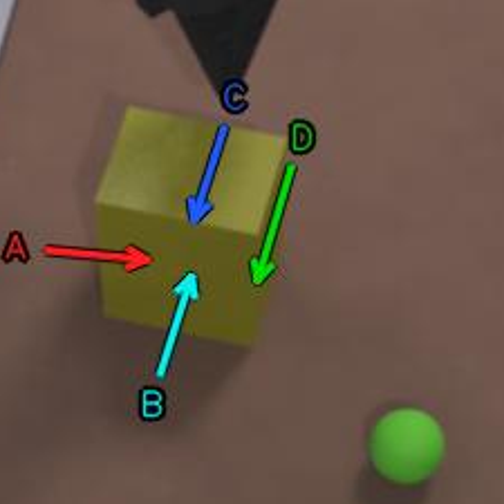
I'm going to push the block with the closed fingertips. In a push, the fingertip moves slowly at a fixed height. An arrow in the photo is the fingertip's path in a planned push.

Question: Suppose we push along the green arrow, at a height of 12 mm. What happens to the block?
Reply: It slides, and turns clockwise by about 55° (seen from above).
